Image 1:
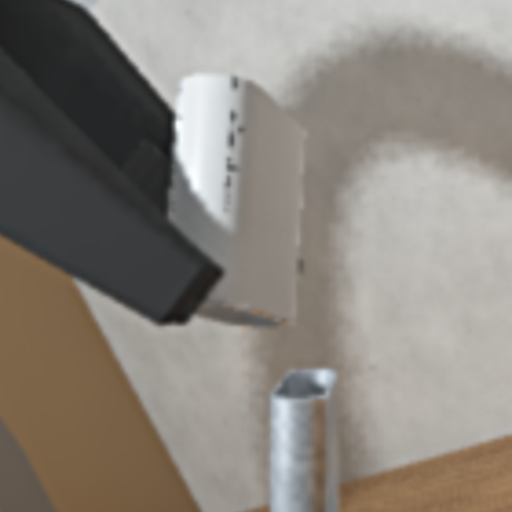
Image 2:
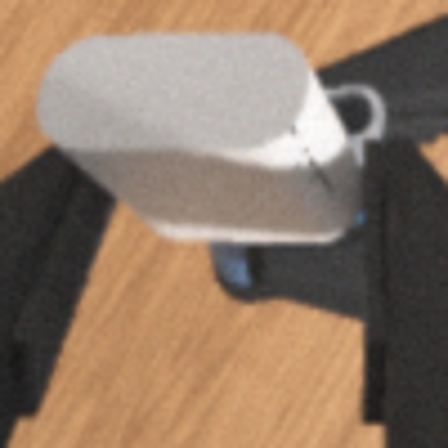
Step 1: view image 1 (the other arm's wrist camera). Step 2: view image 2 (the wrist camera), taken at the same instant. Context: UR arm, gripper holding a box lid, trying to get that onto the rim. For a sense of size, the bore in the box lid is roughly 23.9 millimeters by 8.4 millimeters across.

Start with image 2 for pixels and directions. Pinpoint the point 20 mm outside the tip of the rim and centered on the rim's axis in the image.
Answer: (298, 53)
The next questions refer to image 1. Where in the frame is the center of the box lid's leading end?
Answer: (232, 316)
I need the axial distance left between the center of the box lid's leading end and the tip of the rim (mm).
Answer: 8.1
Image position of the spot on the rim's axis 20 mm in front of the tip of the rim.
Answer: (305, 230)
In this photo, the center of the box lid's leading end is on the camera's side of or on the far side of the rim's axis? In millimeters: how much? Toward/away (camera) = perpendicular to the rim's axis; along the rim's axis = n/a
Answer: 8.3 mm to the far side
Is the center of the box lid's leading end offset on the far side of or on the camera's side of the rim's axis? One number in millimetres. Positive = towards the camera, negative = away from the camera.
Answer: -8.3
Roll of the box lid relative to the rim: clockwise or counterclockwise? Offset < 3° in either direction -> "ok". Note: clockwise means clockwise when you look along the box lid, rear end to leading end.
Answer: clockwise
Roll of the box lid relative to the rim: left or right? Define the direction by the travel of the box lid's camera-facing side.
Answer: left
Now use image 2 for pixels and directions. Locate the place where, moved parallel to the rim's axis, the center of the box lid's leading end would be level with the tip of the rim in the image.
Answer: (254, 212)
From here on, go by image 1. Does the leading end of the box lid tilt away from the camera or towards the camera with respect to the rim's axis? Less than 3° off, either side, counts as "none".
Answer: towards
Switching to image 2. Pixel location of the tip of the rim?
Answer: (298, 120)
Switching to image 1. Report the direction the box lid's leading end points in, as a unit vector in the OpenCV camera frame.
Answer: [-0.03, 0.98, -0.19]
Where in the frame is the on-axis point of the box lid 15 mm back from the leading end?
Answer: (239, 211)
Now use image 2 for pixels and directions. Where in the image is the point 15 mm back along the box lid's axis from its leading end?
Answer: (216, 145)
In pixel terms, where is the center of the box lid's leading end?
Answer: (252, 190)
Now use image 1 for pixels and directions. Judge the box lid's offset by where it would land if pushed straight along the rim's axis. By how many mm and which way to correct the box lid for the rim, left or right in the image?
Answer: 9.7 mm right
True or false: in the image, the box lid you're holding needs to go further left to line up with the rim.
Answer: False
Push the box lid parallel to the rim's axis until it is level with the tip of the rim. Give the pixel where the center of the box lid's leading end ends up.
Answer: (233, 374)
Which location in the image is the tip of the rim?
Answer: (306, 383)
